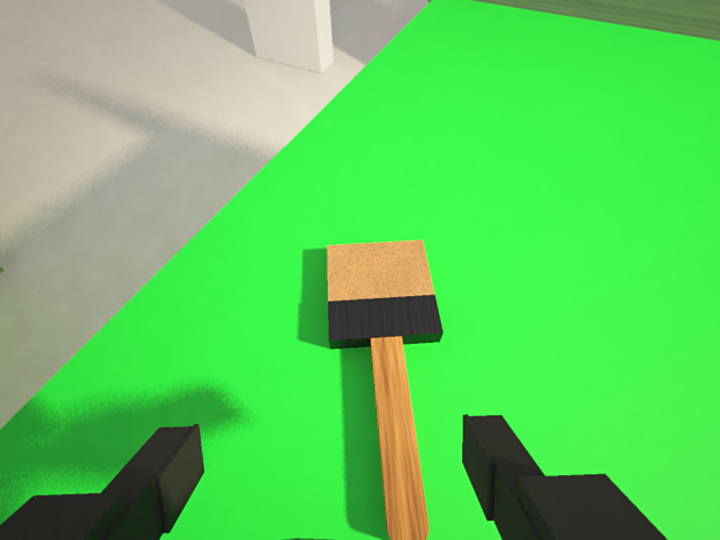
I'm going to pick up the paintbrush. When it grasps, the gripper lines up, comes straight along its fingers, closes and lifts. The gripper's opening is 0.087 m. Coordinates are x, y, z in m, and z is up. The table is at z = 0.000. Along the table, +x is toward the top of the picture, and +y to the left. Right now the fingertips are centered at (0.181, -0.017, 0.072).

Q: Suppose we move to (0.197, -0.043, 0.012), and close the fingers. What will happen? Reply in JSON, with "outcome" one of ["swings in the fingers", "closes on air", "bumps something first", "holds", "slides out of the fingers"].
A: {"outcome": "holds"}

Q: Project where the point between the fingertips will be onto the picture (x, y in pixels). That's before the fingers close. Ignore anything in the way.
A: (395, 431)

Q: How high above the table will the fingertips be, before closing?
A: 0.012 m

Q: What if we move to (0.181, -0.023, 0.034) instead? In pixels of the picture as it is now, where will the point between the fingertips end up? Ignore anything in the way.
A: (354, 460)

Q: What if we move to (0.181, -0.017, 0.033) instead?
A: (339, 460)

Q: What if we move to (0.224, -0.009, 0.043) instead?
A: (325, 355)

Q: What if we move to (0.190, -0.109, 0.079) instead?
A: (611, 407)

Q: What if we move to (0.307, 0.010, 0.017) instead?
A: (306, 252)

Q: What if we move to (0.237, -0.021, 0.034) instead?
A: (350, 337)

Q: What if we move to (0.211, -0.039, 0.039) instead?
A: (389, 384)

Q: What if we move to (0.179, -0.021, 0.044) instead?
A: (349, 461)
